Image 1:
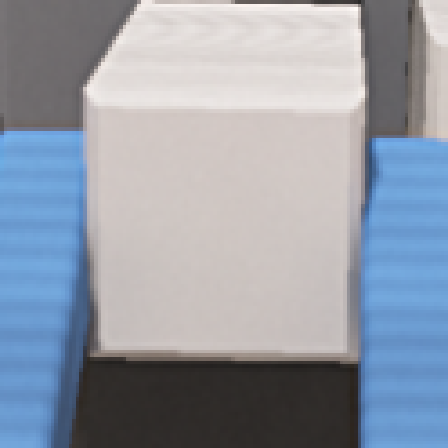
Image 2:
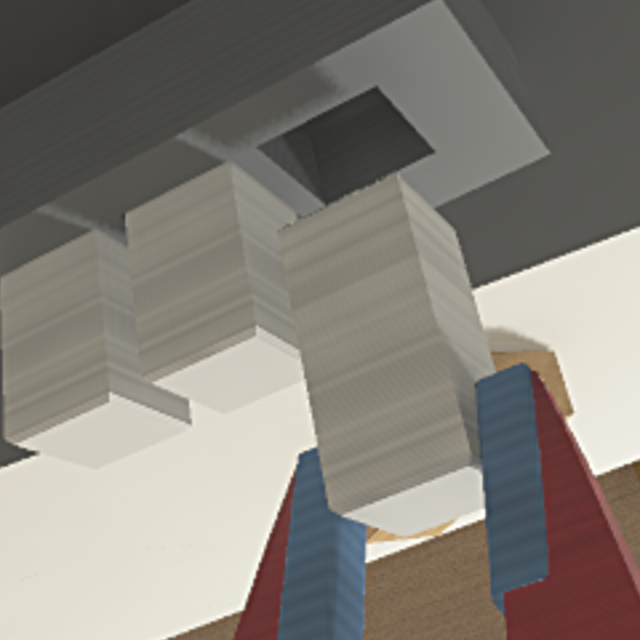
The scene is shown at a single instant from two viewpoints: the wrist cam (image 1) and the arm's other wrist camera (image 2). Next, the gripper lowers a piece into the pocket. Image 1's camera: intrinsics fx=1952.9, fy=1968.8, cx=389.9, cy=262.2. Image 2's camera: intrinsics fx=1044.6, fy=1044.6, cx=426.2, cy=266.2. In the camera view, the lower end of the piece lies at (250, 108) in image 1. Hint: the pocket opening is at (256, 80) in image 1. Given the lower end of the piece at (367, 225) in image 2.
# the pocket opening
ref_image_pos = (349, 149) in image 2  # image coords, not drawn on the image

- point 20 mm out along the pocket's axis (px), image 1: (246, 123)
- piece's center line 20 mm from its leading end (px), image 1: (239, 158)
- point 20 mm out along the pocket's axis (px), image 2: (376, 261)
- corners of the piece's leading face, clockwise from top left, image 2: (285, 225), (392, 173), (445, 225), (345, 270)
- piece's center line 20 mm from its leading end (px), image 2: (397, 347)
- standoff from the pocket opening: 0.0138 m
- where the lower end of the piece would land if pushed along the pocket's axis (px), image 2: (349, 149)
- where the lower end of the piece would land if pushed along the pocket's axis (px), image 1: (256, 79)
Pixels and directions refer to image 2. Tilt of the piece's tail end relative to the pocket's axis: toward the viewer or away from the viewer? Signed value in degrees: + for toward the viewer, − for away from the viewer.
0
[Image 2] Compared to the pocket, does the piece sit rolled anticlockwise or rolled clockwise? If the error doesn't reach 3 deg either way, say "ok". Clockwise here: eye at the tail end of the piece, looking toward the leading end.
ok
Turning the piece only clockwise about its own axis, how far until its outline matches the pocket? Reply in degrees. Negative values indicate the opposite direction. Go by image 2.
0
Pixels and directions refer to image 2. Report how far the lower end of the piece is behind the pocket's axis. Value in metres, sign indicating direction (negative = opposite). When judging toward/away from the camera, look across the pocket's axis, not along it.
0.0001
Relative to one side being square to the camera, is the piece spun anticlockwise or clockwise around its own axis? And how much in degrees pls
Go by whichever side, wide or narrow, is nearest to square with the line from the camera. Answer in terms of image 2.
21 deg anticlockwise
